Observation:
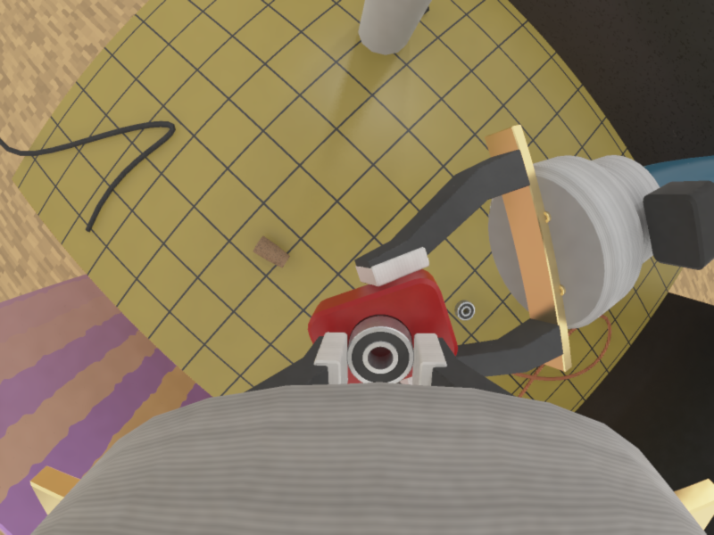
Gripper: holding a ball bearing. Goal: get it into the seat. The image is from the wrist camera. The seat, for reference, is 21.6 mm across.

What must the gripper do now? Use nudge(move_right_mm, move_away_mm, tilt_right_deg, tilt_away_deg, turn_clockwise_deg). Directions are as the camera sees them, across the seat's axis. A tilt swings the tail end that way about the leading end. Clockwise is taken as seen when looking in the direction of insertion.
nudge(0.0, 0.0, 0, 0, 0)

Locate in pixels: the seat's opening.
[380, 344]

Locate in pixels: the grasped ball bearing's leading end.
[380, 345]

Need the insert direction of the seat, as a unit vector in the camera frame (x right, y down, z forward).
[0.06, -0.21, 0.98]

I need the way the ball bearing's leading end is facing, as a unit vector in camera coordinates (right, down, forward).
[0.06, -0.21, 0.98]

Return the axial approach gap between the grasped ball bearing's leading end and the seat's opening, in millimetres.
1

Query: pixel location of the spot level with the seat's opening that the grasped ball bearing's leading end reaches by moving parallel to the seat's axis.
[380, 344]

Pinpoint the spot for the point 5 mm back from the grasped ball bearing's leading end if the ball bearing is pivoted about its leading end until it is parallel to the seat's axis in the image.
[380, 352]
